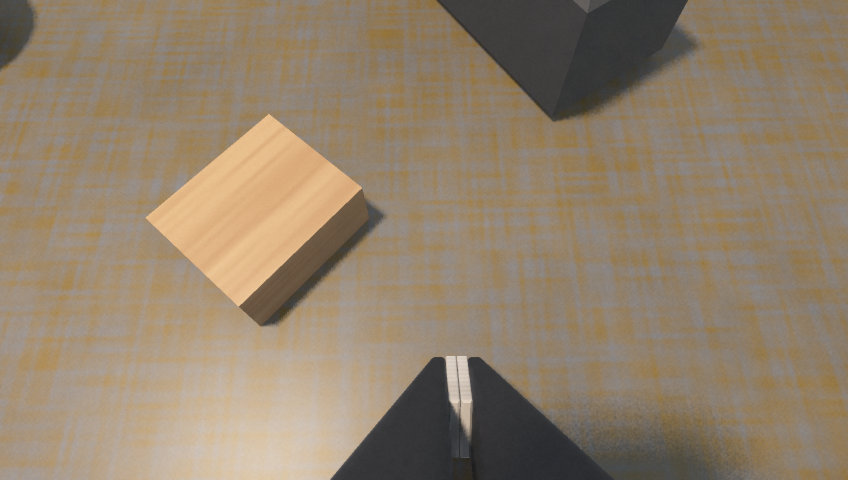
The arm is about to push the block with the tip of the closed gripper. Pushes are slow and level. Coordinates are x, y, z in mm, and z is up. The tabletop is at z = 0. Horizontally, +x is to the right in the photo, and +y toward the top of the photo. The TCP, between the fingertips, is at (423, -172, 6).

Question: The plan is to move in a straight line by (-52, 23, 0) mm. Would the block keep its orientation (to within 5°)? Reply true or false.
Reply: false

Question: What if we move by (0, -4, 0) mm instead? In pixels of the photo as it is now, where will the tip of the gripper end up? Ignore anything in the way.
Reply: (456, 401)

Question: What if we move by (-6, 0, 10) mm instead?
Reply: (429, 375)
